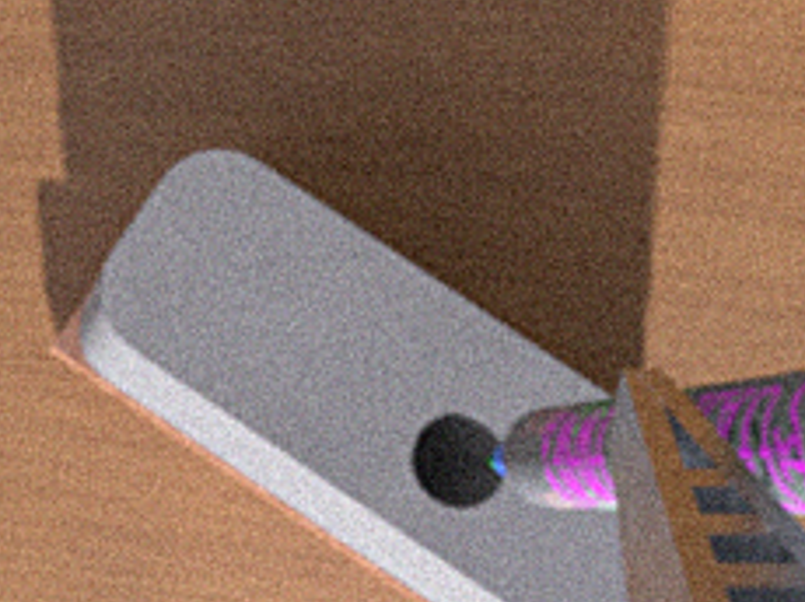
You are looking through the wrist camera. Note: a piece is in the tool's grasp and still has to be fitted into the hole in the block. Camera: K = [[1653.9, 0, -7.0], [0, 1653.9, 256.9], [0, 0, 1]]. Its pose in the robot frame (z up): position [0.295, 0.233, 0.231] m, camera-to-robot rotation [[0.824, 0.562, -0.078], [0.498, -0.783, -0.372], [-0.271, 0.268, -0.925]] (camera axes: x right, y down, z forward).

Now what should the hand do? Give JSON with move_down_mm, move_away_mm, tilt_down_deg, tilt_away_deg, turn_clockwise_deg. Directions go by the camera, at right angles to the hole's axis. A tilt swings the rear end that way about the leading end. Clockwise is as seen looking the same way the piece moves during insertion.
{"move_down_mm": -0.2, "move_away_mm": 0.0, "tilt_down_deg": 0, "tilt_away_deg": 0, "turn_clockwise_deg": 0}

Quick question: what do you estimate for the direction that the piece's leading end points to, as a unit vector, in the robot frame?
[-0.01, -0.48, -0.88]

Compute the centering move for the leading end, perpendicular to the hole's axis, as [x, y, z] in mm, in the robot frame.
[-0.2, 0.1, -0.1]

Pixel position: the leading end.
(493, 460)

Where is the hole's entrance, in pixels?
(459, 460)

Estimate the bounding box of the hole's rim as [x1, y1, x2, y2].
[411, 412, 507, 508]

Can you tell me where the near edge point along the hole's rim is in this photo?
(411, 463)

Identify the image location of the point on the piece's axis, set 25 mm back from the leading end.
(568, 456)

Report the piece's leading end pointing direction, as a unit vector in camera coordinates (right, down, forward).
[-0.01, 0.14, 0.99]

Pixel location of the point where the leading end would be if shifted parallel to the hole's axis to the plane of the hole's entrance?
(459, 462)
